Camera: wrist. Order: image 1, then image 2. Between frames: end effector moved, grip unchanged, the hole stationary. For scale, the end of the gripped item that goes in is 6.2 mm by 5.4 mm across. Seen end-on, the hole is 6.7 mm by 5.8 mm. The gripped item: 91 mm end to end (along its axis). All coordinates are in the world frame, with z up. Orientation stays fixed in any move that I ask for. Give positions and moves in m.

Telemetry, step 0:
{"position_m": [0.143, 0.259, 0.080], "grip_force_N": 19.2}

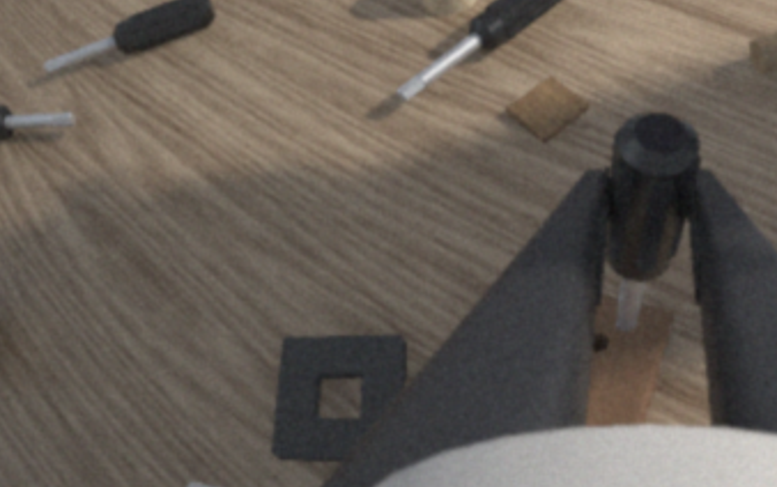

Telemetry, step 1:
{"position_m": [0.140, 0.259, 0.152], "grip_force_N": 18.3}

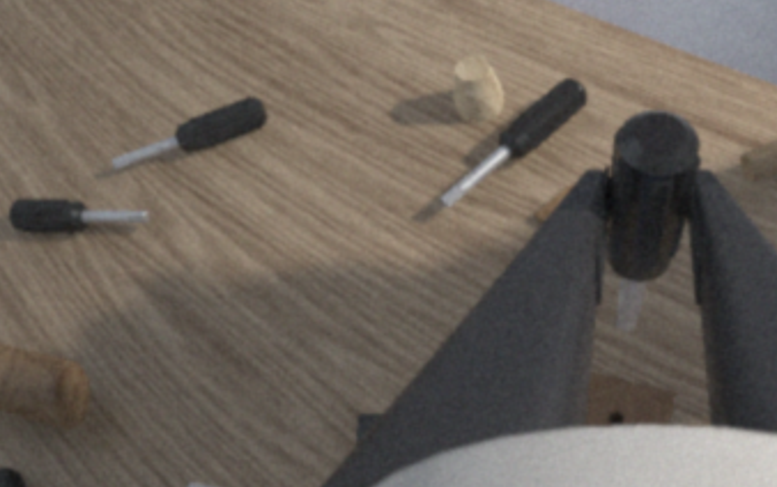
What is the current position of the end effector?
[0.140, 0.259, 0.152]
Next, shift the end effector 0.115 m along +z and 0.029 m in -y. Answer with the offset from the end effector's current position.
[0.000, -0.029, 0.115]
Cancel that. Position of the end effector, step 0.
[0.143, 0.259, 0.080]
